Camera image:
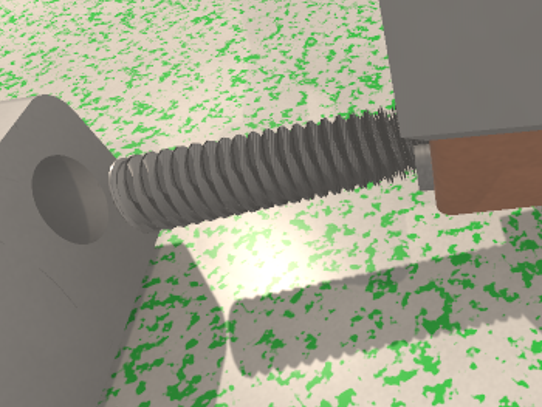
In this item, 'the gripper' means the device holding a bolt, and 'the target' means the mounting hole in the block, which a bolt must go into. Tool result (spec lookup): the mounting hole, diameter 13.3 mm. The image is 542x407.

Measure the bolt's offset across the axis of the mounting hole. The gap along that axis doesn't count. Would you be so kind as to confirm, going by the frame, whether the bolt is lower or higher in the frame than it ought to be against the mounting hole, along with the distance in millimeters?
Lower, 0.9 mm

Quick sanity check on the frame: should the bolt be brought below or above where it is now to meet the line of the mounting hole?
Above

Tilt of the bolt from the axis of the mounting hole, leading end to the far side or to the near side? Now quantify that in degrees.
Near side, 2°

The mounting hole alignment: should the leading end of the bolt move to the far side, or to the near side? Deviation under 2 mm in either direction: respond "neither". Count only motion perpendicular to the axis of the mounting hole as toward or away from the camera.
neither

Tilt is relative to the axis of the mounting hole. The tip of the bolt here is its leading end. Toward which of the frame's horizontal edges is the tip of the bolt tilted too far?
Toward the bottom edge

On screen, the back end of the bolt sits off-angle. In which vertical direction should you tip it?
Down

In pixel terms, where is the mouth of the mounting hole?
[73, 200]

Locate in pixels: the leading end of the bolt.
[135, 196]

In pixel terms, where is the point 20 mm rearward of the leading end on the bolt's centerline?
[267, 169]

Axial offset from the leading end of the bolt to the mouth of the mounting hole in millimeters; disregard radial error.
8.3 mm

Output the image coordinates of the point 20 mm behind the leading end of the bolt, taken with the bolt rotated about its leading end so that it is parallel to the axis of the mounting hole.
[267, 175]

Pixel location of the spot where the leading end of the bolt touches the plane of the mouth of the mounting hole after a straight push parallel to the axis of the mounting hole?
[79, 205]
